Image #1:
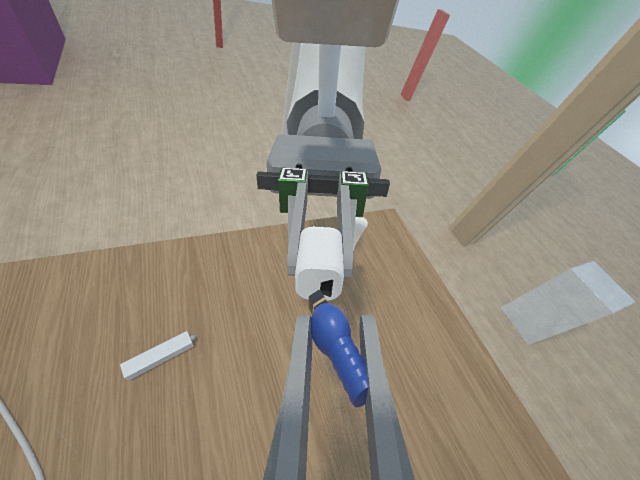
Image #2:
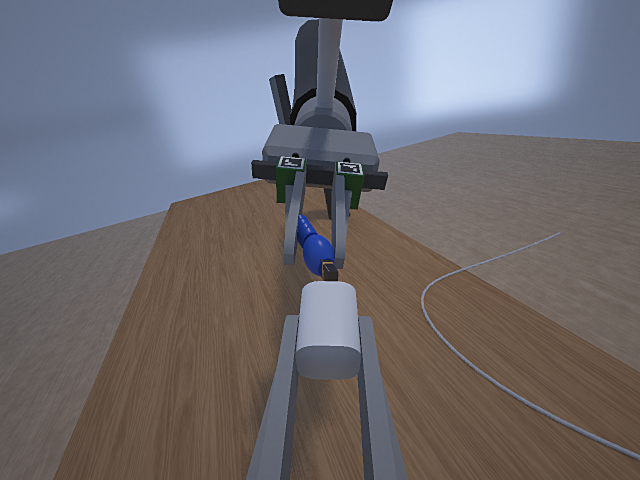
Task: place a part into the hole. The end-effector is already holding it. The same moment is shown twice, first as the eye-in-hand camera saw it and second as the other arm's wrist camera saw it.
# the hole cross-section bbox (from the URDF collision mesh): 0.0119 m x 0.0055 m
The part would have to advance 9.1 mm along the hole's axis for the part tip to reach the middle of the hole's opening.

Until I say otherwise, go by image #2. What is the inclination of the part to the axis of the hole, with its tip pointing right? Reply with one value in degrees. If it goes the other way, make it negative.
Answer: 26
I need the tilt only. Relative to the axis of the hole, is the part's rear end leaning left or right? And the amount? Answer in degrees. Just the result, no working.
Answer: left, 26°
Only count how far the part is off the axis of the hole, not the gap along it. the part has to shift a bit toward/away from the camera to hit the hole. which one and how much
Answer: away, 3.2 mm
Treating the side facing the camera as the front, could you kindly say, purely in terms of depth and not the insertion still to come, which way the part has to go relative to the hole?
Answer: Toward the back
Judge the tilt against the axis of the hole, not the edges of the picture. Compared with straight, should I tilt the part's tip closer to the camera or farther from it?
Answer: Closer to the camera.
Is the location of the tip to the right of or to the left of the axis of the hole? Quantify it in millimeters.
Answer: right, 5.1 mm
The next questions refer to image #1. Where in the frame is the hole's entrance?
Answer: x=326, y=288
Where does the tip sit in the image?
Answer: x=313, y=299
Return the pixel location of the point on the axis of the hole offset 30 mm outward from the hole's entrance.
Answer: x=325, y=353
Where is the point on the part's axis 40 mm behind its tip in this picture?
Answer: x=365, y=395
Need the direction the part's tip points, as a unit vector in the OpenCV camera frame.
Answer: [-0.42, -0.58, 0.70]
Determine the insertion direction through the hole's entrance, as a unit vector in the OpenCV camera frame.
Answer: [0.02, -0.64, 0.76]
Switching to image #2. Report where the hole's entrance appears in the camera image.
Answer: x=320, y=300
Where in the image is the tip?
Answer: x=333, y=278
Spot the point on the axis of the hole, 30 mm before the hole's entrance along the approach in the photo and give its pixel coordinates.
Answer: x=322, y=251
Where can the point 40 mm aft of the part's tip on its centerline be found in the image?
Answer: x=299, y=225
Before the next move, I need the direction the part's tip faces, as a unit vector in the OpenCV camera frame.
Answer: [0.41, 0.61, -0.68]
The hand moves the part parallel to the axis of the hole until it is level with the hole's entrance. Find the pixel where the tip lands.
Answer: x=333, y=296
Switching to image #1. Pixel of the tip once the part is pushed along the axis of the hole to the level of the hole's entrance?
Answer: x=314, y=282
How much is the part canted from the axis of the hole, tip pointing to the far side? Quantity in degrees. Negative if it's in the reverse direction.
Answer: 1
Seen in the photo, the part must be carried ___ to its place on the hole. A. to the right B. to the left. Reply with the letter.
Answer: A
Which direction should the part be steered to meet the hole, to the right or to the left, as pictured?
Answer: It should be steered to the right.
